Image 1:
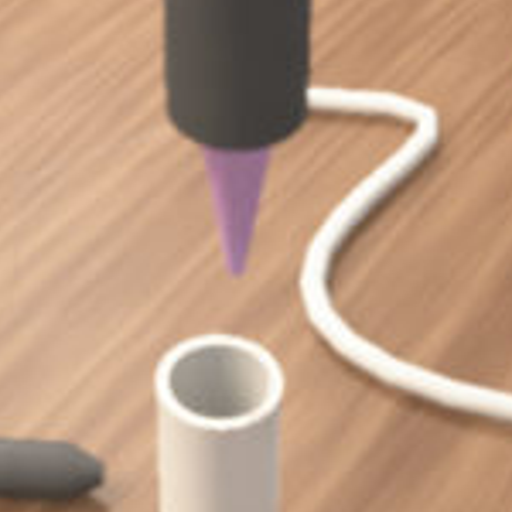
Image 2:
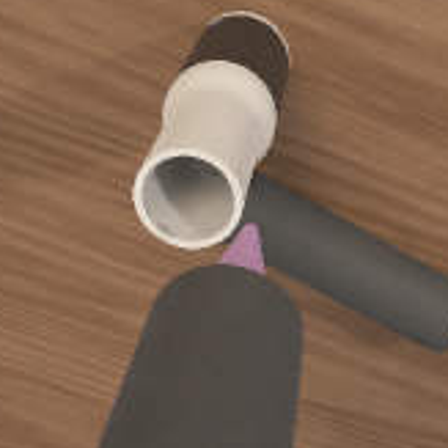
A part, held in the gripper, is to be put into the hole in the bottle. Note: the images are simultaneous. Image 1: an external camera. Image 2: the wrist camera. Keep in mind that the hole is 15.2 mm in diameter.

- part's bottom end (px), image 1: (236, 270)
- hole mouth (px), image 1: (219, 380)
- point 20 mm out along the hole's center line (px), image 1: (219, 276)
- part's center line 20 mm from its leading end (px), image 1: (236, 163)
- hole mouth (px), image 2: (188, 199)
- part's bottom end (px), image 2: (250, 230)
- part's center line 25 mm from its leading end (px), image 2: (231, 313)
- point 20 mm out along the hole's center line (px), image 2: (166, 254)
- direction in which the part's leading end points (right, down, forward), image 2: [0.01, -0.50, 0.86]
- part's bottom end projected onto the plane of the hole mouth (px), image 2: (257, 201)
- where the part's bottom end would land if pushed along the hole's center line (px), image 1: (235, 326)
